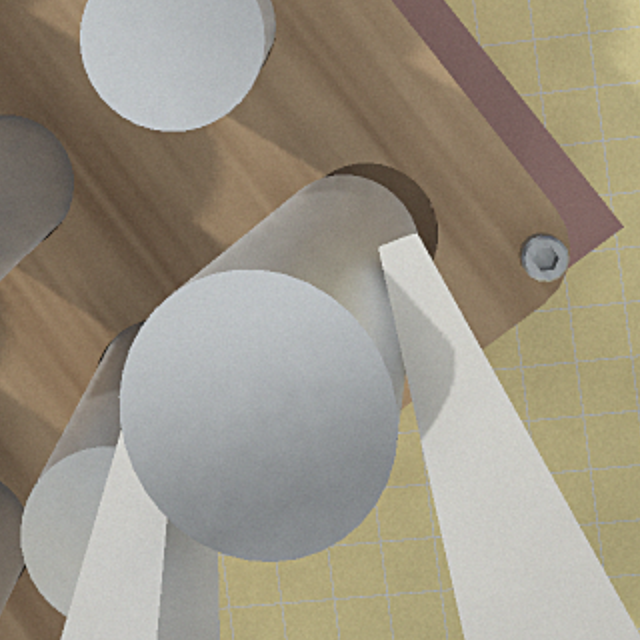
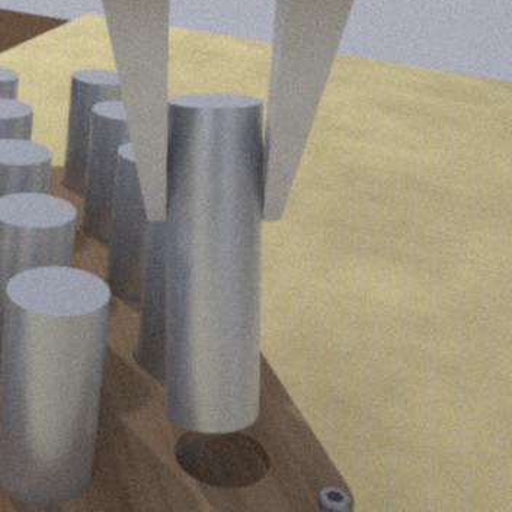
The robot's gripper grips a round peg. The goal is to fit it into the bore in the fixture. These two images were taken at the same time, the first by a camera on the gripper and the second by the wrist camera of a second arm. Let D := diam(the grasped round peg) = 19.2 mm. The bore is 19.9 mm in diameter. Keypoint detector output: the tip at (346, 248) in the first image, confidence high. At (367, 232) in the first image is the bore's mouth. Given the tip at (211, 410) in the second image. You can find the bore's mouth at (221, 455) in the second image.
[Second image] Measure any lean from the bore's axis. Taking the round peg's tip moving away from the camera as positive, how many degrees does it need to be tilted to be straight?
6.6°
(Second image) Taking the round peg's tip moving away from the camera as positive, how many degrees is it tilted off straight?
-6.6°
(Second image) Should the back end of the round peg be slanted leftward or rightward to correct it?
It should be slanted rightward.
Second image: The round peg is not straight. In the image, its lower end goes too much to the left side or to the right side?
right
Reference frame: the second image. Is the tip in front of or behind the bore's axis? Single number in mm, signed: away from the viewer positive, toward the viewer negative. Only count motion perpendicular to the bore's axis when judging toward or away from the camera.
1.1
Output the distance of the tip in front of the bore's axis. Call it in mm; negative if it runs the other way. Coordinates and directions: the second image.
-1.1
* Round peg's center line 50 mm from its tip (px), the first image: (287, 353)
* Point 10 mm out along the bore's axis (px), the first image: (372, 251)
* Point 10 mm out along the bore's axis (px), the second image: (227, 414)
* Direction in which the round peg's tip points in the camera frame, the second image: [0.00, 0.99, 0.13]
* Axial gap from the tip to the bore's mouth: 9.5 mm
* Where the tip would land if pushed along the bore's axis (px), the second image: (206, 449)
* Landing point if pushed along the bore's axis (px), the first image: (342, 230)
